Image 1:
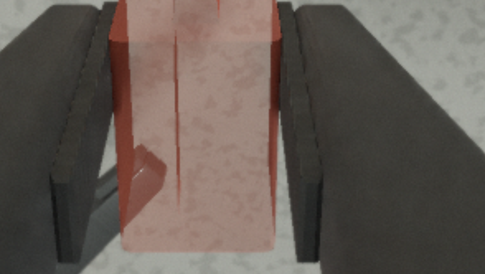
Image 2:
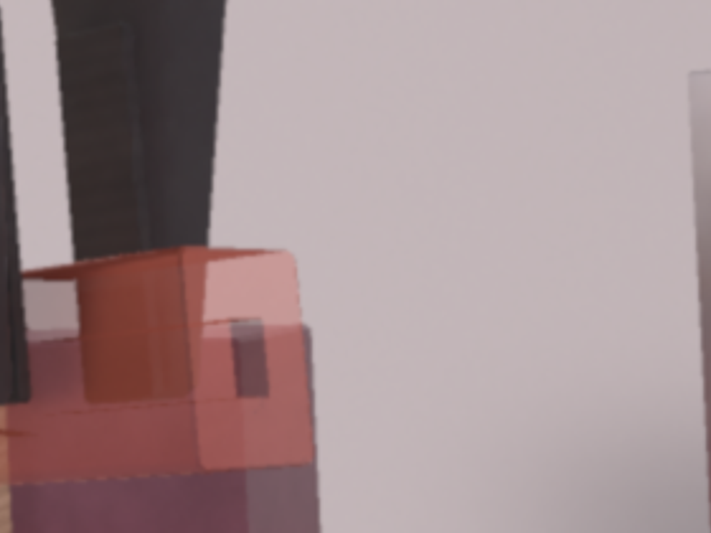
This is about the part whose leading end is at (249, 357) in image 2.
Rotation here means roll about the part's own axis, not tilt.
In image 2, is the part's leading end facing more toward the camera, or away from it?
toward

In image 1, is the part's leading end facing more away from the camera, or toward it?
away
